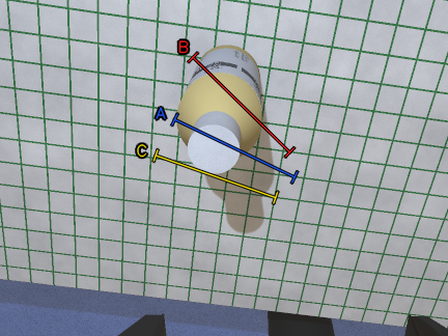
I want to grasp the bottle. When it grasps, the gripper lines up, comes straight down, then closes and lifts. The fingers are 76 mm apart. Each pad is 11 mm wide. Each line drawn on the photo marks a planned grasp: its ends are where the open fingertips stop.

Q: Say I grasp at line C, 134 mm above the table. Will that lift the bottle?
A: No
